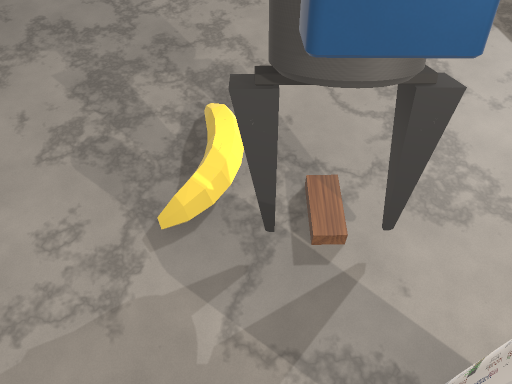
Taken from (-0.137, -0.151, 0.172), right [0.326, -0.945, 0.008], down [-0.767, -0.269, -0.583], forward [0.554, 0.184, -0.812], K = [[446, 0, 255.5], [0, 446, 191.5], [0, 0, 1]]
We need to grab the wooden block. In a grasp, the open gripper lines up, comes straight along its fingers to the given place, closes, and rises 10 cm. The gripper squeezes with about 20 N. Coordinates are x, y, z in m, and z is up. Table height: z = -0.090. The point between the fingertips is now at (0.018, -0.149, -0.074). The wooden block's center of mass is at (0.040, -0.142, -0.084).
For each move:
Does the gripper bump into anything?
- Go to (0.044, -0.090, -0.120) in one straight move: Yes.
